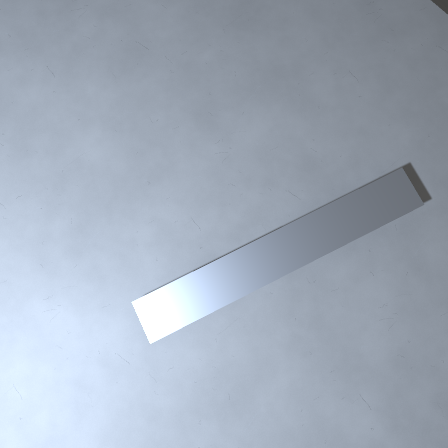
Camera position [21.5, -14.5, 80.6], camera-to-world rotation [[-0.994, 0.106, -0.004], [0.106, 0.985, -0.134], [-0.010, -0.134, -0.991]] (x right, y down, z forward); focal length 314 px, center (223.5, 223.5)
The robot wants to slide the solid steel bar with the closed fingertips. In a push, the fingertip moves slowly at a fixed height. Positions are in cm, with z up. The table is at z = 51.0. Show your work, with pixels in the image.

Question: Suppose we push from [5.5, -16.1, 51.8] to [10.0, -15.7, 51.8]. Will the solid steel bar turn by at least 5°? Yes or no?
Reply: Center of mass: [278, 253]
Path: [398, 229] to [350, 239]
The line of the push goes through the center of mass.
That leaves almost no lever to turn it.
Answer: No
